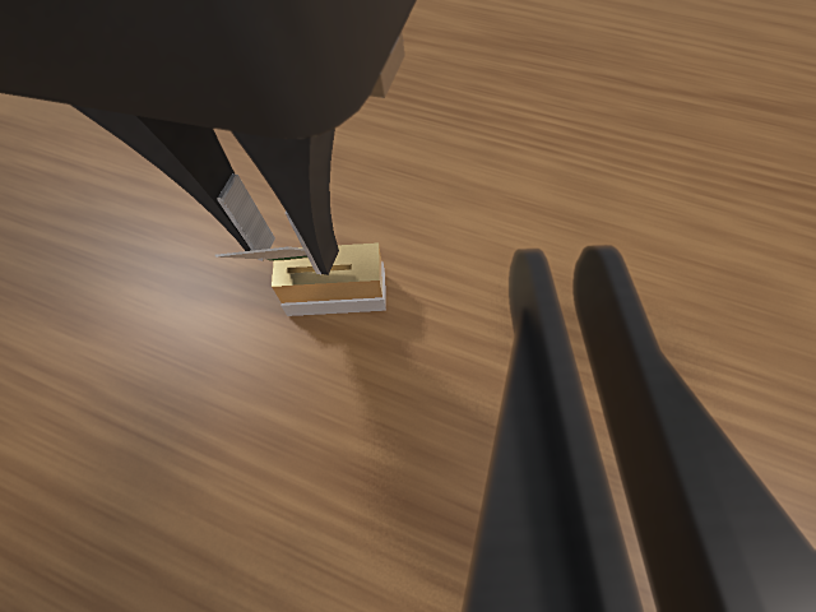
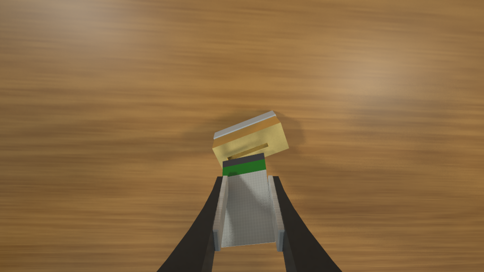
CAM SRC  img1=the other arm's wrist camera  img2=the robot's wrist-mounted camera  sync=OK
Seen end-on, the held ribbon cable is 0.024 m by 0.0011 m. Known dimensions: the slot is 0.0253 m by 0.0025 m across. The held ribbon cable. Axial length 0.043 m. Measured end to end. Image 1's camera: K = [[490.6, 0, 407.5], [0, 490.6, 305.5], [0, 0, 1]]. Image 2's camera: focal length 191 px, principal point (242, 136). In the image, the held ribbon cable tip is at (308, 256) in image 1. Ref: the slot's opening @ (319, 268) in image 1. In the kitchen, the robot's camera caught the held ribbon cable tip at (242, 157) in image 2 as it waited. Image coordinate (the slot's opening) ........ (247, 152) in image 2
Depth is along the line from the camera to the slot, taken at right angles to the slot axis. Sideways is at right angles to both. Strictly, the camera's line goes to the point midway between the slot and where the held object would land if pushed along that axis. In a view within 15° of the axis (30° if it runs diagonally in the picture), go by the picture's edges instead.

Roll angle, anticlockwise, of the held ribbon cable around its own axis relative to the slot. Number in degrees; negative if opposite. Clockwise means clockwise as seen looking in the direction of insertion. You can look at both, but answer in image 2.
-1.0
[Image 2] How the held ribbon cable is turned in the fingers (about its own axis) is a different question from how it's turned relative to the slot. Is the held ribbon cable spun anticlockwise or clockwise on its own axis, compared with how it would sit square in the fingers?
Anticlockwise
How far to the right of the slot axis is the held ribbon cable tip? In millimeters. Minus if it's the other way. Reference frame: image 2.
-3.2
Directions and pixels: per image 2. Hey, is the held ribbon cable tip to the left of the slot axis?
Yes
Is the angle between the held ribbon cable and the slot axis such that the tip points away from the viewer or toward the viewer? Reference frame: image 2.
Toward
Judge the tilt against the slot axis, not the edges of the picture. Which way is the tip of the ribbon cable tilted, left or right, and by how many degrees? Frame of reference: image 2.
Right, 3.6 degrees
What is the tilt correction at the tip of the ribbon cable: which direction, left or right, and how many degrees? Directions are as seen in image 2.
Left, 3.6°
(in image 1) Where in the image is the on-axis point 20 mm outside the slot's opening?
(308, 239)
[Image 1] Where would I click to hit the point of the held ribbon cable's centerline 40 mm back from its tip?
(255, 252)
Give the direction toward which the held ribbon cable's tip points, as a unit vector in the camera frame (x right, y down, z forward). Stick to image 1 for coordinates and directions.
[0.20, -0.07, 0.98]
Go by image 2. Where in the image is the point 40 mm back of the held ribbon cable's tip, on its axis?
(247, 238)
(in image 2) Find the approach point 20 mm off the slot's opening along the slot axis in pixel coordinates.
(250, 170)
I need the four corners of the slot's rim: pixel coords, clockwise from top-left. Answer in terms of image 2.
(227, 157), (267, 143), (268, 146), (228, 161)
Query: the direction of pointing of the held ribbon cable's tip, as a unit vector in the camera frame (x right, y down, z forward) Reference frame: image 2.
[-0.04, -0.80, 0.60]
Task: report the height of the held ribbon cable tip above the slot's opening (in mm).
6.9 mm
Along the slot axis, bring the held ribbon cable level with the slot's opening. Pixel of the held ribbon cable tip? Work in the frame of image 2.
(242, 152)
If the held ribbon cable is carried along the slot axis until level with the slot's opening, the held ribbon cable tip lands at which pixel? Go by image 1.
(312, 265)
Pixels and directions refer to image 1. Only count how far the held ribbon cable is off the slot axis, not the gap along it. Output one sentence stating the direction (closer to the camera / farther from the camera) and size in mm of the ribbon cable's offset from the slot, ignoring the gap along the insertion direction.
The ribbon cable is 2.3 mm farther from the camera.
